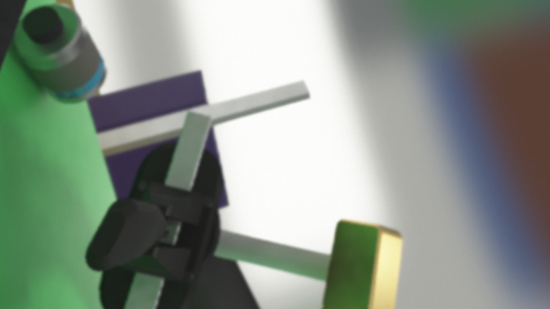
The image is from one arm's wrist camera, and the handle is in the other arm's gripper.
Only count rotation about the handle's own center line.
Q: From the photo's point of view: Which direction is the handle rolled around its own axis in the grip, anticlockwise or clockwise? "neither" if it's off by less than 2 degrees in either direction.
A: clockwise
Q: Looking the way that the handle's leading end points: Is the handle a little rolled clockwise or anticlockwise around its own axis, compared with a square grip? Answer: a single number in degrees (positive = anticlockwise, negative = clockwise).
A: 10
